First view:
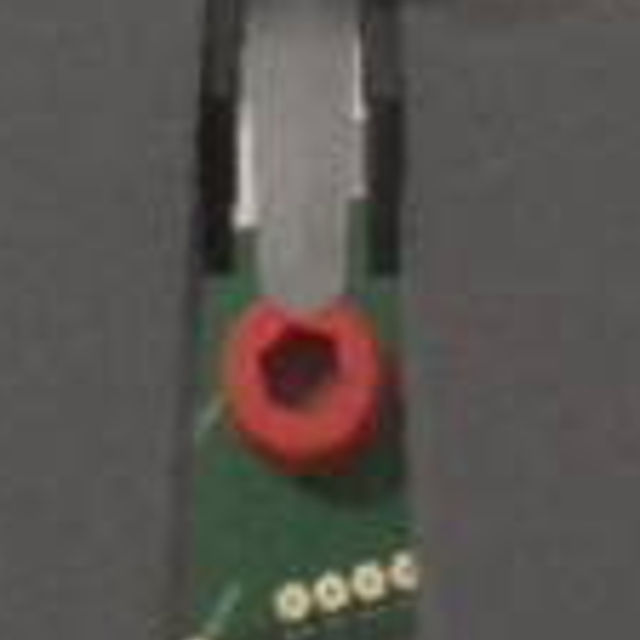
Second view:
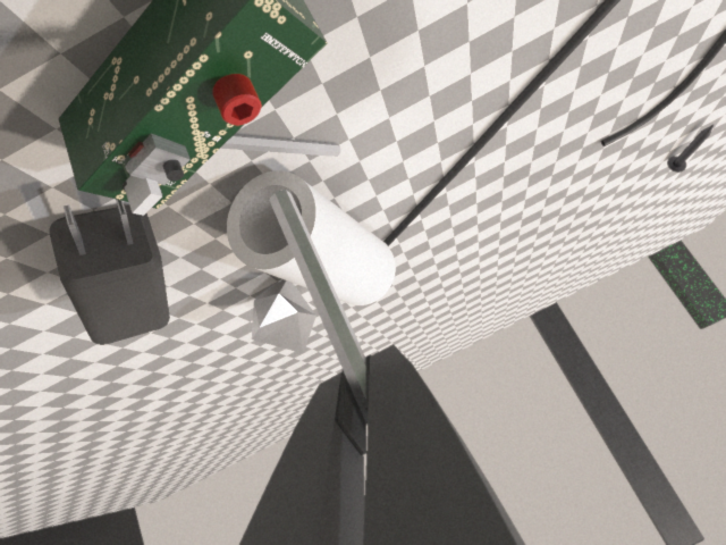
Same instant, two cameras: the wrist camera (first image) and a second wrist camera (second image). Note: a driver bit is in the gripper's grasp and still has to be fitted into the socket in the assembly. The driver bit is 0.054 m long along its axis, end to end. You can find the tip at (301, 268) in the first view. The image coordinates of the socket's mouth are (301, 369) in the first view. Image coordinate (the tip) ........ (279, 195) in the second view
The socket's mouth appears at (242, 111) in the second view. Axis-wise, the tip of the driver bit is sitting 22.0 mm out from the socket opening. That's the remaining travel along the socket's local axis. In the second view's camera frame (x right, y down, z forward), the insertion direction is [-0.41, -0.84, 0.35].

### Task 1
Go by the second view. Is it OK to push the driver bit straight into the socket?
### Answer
No. Turn the driver bit 14° counterclockwise, as seen from its tail end. Then push it straight in.
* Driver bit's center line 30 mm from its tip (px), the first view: (301, 71)
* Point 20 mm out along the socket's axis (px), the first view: (301, 280)
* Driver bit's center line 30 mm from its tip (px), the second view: (341, 333)
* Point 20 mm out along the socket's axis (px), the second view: (276, 187)
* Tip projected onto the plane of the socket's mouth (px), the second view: (242, 112)
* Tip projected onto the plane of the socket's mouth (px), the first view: (301, 367)
